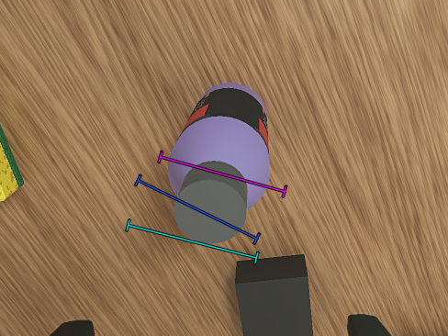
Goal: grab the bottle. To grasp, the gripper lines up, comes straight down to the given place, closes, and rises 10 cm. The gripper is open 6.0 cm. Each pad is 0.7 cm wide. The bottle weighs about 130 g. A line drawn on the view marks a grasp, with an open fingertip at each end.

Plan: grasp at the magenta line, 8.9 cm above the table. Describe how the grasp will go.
It's held firmly, and lifts cleanly.
